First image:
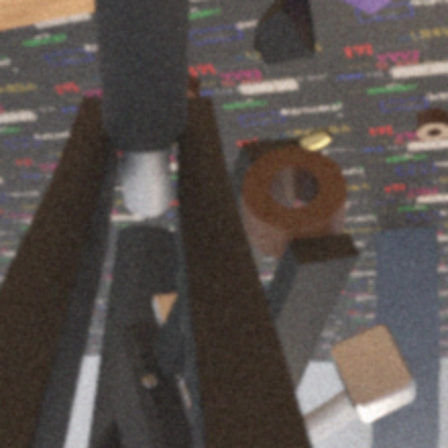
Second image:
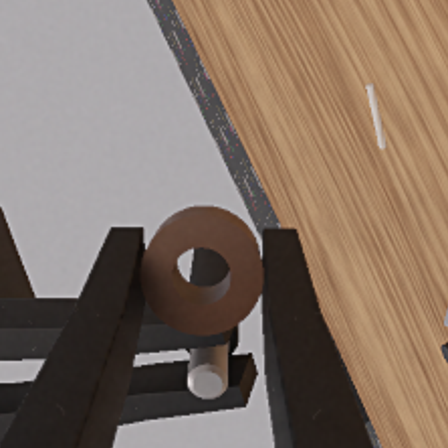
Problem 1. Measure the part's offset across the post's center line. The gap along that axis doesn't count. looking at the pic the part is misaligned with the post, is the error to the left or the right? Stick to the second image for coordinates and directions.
to the left
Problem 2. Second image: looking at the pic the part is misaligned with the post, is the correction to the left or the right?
to the right
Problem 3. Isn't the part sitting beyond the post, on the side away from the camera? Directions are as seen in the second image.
No
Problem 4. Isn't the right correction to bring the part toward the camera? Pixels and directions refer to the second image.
No
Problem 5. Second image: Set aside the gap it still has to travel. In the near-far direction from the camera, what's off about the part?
It's too near the camera.
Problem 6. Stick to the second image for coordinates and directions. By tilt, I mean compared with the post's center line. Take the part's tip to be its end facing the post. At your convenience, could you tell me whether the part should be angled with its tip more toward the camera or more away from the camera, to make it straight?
Toward
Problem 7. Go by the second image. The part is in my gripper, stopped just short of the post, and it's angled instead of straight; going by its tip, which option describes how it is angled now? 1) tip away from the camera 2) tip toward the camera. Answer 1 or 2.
1
